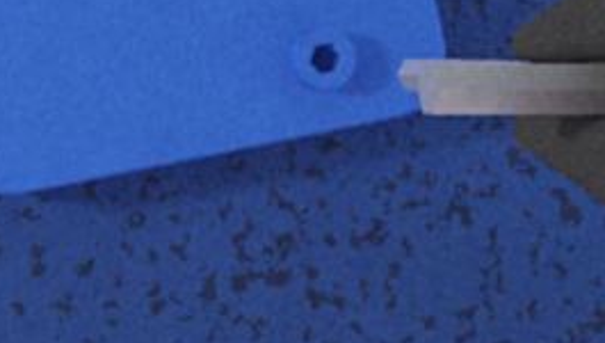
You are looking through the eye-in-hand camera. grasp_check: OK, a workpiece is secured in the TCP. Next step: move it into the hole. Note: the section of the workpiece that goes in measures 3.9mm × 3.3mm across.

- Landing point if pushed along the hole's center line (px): (318, 79)
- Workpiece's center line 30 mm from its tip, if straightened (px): (535, 67)
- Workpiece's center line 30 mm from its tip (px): (543, 82)
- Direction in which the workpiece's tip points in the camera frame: [-0.08, -0.01, 1.00]
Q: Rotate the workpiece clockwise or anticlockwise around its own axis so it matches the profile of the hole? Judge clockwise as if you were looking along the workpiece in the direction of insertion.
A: Anticlockwise
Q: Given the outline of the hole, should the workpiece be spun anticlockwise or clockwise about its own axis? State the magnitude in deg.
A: Anticlockwise, 11.4 deg
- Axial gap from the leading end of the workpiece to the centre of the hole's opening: 40.0 mm
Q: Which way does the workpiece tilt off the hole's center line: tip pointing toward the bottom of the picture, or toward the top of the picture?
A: Up
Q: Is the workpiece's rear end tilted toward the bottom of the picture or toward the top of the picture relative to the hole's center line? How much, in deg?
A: Down, 2.3 deg
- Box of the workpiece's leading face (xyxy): [397, 59, 429, 89]
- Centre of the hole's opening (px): (325, 58)
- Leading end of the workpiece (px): (413, 74)
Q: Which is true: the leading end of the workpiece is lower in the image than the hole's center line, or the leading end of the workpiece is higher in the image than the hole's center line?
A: Lower
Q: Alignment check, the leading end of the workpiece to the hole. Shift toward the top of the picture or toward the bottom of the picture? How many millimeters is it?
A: Up, 3.0 mm
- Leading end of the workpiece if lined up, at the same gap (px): (423, 47)
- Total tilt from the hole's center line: 2.7 deg
